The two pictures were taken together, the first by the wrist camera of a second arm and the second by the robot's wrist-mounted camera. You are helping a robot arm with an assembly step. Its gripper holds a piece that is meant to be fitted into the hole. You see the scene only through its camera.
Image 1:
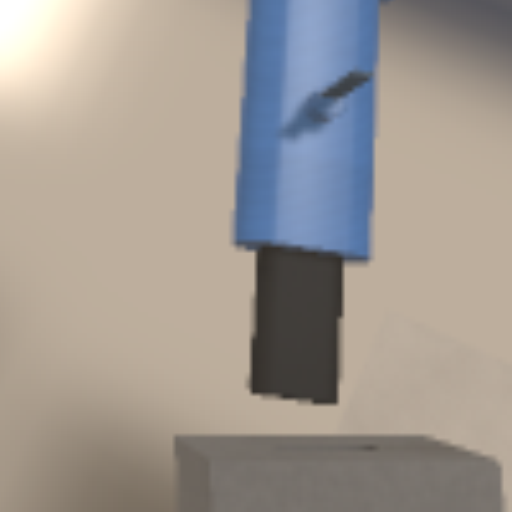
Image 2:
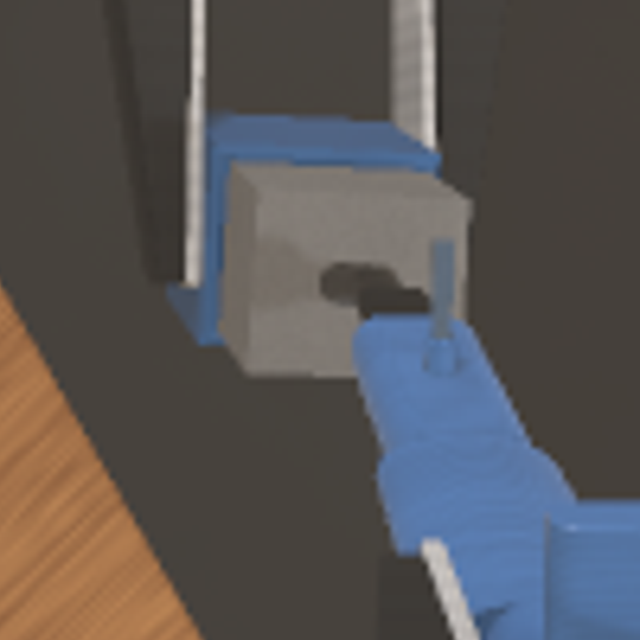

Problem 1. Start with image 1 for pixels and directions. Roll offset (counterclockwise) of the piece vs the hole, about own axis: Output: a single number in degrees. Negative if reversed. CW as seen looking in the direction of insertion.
4
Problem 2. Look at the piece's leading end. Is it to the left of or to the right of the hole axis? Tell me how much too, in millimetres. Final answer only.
left, 2.0 mm
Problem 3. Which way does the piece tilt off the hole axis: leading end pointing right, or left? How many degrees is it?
left, 6°
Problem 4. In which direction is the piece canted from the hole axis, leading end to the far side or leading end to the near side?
near side
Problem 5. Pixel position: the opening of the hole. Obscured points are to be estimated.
[325, 447]
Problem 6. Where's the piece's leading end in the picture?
[293, 399]
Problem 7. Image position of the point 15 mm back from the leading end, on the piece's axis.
[303, 191]
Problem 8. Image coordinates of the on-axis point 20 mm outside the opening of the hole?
[307, 162]
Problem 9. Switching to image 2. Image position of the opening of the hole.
[359, 285]
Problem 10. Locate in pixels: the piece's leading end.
[392, 301]
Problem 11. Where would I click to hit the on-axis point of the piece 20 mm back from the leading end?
[437, 404]
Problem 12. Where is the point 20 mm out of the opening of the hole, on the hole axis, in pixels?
[435, 359]
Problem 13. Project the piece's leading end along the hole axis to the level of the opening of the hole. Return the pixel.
[381, 291]
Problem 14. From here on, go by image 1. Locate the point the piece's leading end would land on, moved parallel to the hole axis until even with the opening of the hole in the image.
[296, 446]
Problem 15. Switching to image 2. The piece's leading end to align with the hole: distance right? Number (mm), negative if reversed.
-2.0
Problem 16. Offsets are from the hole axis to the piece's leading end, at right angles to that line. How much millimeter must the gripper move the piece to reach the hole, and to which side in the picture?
2.0 mm to the left
